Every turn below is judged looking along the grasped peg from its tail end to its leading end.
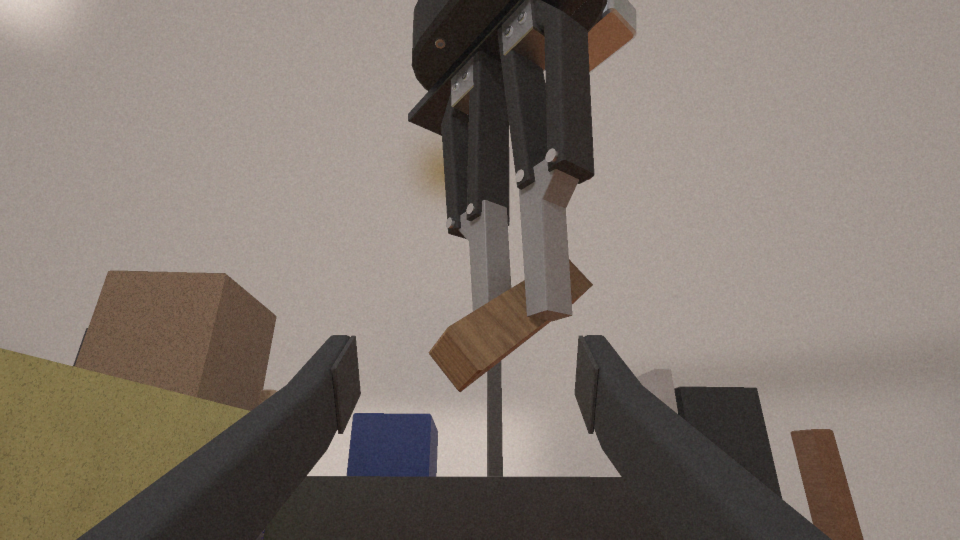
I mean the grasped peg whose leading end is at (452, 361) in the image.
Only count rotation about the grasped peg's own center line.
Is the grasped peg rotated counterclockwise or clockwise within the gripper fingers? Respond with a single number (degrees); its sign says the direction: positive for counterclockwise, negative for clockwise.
-20
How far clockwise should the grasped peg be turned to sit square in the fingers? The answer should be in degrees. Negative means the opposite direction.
-20
